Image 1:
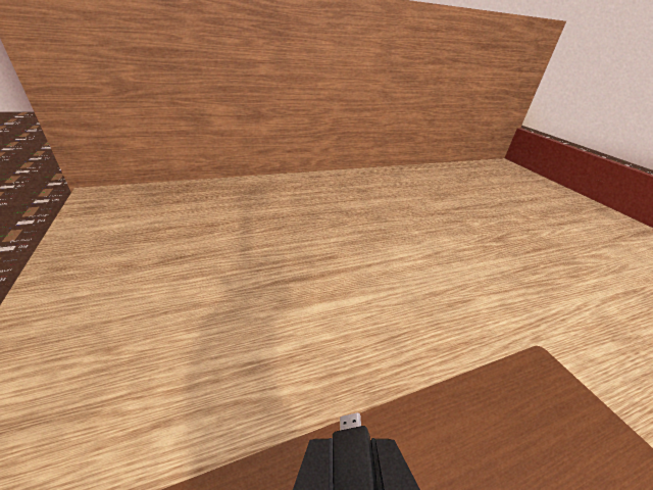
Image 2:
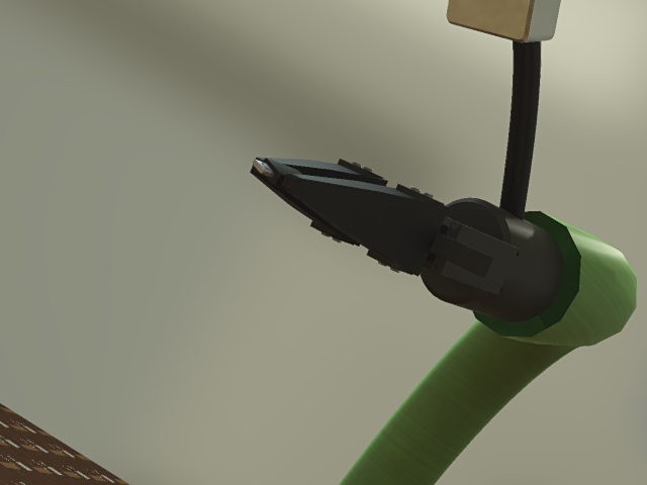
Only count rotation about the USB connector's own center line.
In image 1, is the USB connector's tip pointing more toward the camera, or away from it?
Away
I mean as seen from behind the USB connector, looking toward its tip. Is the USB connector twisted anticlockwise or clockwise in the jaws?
Anticlockwise
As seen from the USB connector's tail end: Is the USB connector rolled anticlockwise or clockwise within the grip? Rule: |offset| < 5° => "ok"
Anticlockwise
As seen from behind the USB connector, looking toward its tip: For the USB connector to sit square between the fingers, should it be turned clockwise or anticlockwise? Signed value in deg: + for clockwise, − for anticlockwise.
18
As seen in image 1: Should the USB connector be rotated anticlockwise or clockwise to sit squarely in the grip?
Clockwise
